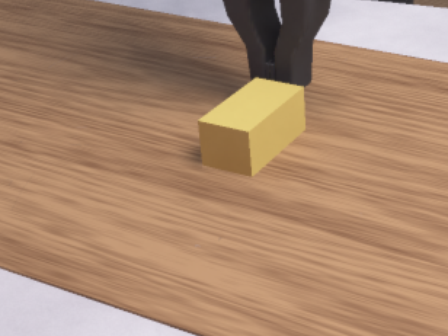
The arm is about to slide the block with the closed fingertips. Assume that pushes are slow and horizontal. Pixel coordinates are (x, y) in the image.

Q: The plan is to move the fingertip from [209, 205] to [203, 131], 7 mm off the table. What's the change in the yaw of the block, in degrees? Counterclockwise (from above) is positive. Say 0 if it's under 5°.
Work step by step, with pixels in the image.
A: In the image, it goes mostly up.
The center of mass is at [254, 125]. Projected to the push's height, it's at [254, 133].
The push's line passes left of the center of mass.
Pushing up, left of the center of mass, turns it clockwise.
Answer: -29
